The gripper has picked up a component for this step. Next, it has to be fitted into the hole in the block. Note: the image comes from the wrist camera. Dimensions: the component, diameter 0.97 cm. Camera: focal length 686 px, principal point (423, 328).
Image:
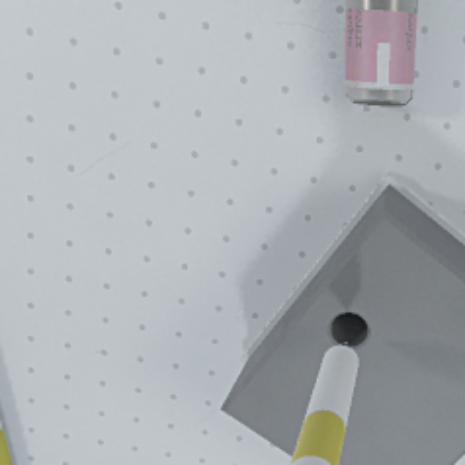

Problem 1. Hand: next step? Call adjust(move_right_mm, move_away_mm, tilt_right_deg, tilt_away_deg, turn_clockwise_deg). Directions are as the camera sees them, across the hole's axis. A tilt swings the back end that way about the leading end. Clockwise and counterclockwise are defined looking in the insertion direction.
adjust(0.1, 0.3, 0, 0, 0)
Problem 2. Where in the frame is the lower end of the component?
(345, 343)
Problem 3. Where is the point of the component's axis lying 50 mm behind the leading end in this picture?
(322, 434)
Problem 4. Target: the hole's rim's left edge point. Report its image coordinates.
(330, 326)
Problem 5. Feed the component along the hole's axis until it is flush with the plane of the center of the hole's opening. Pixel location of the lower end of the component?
(349, 330)
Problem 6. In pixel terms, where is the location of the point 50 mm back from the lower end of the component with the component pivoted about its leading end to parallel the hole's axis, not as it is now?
(322, 434)
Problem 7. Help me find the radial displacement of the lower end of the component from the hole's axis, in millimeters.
0.3 mm
